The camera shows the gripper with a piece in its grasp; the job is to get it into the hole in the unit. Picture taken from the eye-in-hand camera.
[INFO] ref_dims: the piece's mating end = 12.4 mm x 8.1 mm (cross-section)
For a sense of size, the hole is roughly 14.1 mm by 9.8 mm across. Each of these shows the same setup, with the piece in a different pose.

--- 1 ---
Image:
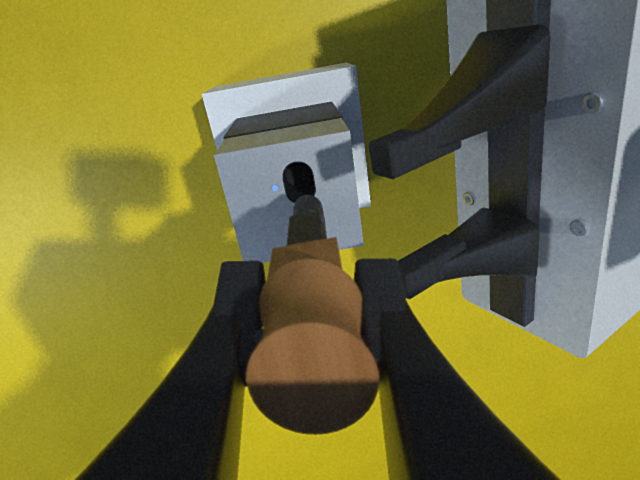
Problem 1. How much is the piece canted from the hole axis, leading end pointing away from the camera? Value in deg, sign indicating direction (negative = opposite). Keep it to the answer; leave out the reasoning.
0
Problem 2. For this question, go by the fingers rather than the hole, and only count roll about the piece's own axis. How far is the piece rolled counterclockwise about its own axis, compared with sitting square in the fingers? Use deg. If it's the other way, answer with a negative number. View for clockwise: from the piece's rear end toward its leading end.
10
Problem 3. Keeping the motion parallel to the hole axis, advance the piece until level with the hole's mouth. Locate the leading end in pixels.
(307, 195)
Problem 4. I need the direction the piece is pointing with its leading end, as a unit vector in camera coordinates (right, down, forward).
[-0.02, -0.45, 0.89]

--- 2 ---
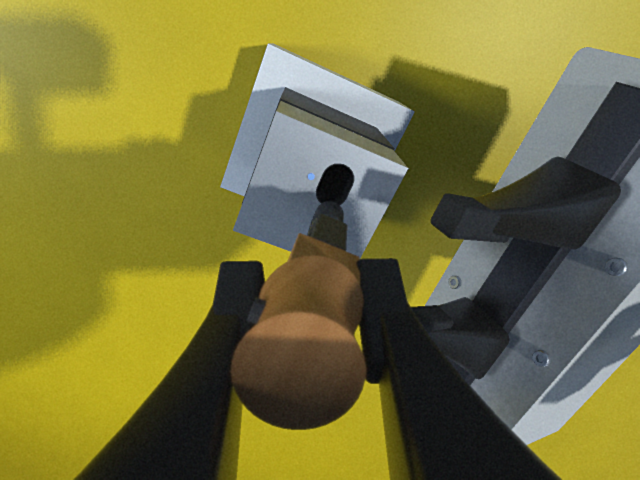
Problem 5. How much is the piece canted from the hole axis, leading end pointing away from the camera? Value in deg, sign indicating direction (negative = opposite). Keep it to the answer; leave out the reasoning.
4
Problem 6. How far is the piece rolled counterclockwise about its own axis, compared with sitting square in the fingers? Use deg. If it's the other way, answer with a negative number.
-22
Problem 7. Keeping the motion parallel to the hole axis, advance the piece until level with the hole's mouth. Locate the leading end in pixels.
(325, 207)
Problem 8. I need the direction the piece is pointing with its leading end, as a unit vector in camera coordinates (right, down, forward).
[0.09, -0.40, 0.91]

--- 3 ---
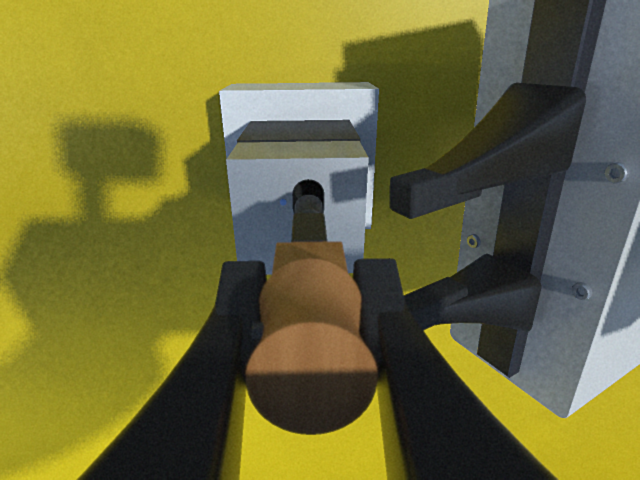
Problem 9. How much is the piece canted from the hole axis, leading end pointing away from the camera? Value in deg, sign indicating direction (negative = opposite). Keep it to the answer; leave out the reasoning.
0
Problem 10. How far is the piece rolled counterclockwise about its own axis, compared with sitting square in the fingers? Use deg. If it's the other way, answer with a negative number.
0
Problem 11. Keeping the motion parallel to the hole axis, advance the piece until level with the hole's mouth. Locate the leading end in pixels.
(308, 201)
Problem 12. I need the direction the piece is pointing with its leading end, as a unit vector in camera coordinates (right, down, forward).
[-0.02, -0.45, 0.89]

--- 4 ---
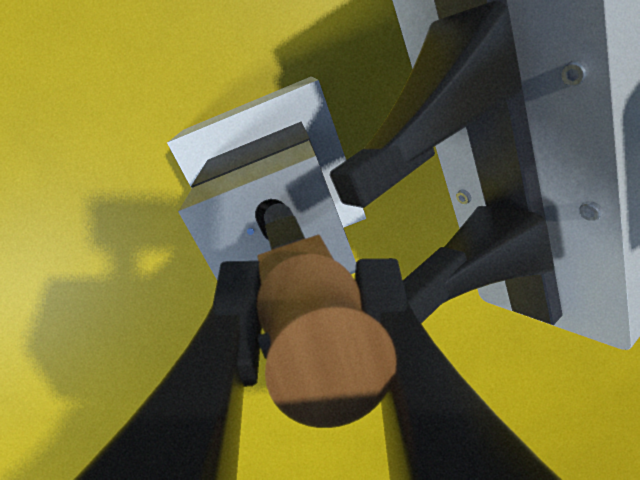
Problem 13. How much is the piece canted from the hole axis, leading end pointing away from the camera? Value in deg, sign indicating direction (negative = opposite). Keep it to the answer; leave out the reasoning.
2
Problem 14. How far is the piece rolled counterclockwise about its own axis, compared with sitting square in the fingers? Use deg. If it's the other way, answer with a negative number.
15
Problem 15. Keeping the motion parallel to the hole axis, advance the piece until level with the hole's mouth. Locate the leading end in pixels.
(280, 219)
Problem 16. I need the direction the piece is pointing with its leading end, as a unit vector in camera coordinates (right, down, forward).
[-0.19, -0.38, 0.90]

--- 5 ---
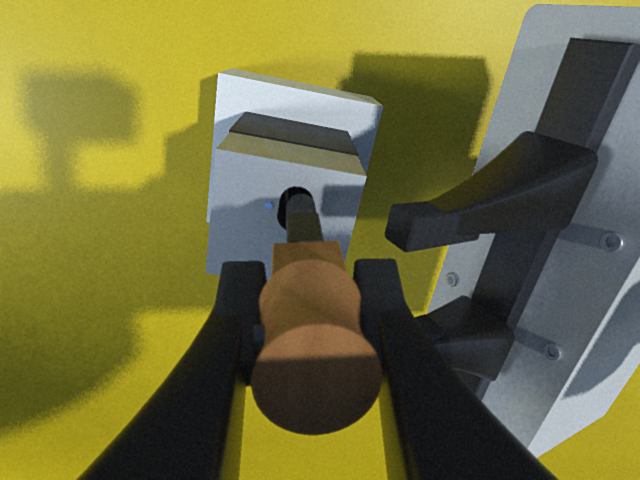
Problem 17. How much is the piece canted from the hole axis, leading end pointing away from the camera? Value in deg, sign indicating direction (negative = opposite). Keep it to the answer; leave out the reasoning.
0
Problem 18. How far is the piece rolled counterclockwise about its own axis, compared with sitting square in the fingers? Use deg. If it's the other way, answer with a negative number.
0
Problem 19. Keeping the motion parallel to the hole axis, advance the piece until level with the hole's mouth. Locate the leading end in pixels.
(301, 210)
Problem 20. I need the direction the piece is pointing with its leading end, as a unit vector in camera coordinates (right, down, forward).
[-0.07, -0.46, 0.89]

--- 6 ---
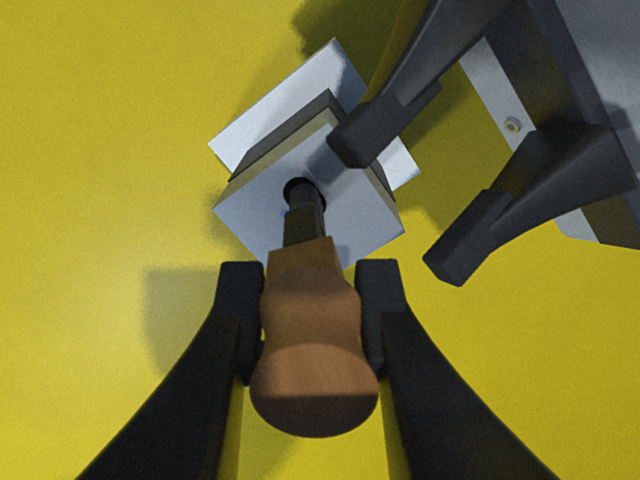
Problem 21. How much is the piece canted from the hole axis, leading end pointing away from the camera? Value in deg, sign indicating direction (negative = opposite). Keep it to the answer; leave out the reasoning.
-3
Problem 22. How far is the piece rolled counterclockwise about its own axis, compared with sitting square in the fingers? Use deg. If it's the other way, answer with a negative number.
15
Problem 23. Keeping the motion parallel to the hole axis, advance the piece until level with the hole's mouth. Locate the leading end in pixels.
(306, 199)
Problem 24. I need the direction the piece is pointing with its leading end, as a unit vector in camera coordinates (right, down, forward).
[-0.04, -0.54, 0.84]

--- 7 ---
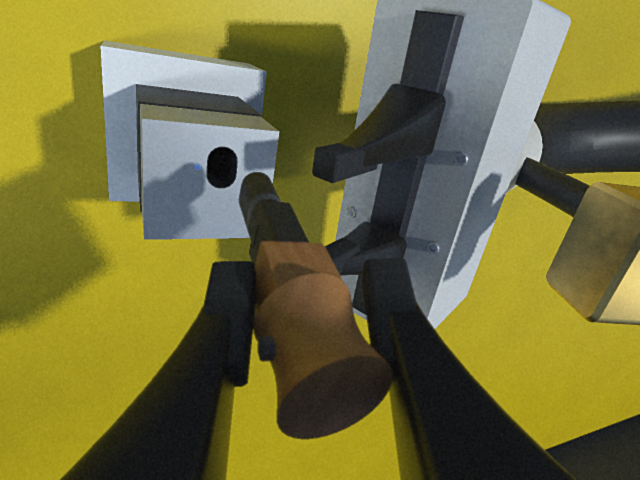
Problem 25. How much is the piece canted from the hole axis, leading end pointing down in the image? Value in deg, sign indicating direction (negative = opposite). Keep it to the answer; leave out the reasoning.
-9
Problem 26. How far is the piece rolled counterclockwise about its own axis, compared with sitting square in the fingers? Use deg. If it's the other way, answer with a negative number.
-16
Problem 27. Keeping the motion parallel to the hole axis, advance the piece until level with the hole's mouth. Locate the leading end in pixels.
(232, 160)
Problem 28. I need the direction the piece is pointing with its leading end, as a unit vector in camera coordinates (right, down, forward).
[-0.31, -0.61, 0.73]

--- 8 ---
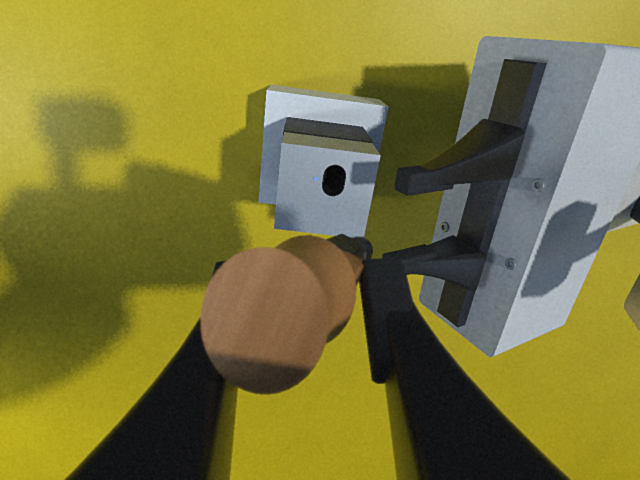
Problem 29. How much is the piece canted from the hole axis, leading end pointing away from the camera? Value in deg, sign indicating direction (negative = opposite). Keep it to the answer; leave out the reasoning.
23
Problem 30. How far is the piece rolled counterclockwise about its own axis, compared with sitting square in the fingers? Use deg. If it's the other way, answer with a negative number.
-24
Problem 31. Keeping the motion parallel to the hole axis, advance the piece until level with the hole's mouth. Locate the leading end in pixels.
(339, 184)
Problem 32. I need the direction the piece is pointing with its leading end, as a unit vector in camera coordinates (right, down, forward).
[0.30, -0.12, 0.95]
